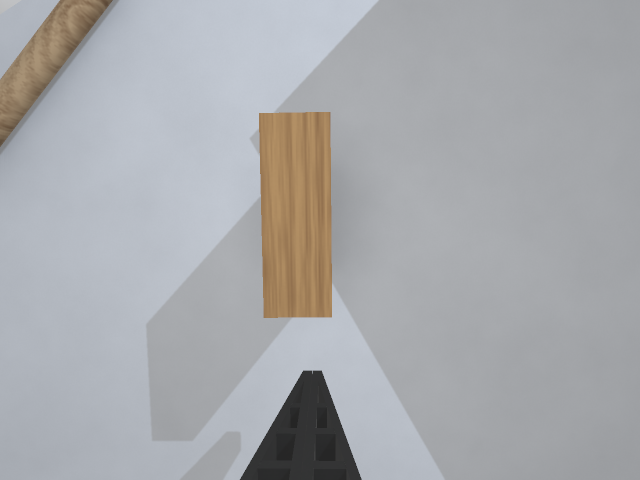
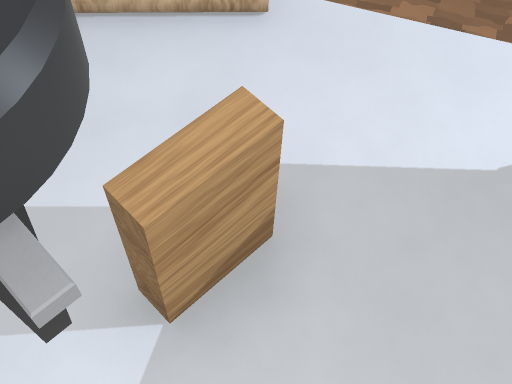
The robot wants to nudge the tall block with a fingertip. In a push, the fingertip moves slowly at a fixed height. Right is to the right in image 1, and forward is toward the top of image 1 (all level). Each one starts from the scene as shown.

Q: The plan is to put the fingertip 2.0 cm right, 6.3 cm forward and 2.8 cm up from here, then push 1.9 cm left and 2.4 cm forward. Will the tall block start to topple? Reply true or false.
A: true

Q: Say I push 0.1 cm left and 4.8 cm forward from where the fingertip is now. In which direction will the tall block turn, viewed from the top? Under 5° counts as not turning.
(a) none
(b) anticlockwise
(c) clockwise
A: a

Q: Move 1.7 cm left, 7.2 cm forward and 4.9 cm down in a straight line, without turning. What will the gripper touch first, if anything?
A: The tall block

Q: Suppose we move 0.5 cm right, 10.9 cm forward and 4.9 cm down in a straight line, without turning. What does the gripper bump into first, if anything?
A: The tall block

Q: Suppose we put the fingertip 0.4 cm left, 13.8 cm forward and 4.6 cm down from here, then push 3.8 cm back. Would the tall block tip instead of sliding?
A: No

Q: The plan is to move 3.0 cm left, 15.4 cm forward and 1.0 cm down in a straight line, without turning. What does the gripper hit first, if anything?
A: The tall block

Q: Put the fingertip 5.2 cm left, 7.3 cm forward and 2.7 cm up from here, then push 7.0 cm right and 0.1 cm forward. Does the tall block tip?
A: Yes.

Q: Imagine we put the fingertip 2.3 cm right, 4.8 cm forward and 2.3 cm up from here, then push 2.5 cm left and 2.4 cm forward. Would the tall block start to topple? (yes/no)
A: yes

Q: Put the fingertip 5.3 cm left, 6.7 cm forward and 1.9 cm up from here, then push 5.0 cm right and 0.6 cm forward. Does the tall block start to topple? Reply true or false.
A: true
